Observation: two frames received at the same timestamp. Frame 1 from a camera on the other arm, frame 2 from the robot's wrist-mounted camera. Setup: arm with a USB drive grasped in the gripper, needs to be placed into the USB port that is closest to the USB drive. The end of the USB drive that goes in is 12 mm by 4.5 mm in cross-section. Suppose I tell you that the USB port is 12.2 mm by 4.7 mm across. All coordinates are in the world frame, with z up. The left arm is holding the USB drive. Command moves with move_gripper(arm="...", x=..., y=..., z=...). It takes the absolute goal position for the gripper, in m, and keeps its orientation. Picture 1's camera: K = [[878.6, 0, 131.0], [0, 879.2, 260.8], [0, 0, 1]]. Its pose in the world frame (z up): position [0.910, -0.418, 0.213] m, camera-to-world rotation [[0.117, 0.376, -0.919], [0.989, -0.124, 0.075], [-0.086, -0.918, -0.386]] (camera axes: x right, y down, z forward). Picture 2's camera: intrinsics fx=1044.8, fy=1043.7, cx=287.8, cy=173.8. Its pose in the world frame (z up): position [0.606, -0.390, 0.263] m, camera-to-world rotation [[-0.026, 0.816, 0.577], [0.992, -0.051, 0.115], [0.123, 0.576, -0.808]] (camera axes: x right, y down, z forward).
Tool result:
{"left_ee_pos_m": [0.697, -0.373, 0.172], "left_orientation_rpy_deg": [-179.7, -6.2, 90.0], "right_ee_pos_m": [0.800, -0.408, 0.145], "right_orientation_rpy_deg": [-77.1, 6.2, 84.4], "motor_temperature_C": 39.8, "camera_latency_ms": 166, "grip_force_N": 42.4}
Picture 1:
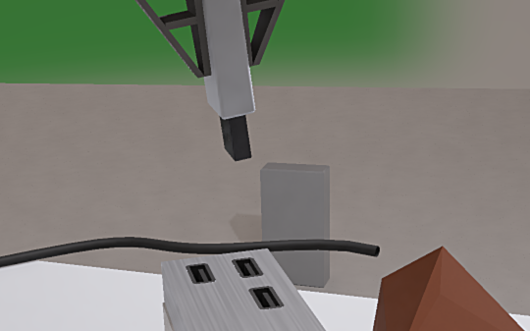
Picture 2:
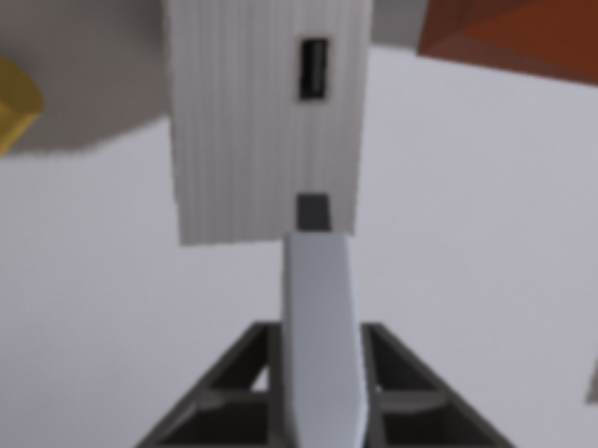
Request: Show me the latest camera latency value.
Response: 166 ms

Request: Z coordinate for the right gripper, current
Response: 0.145
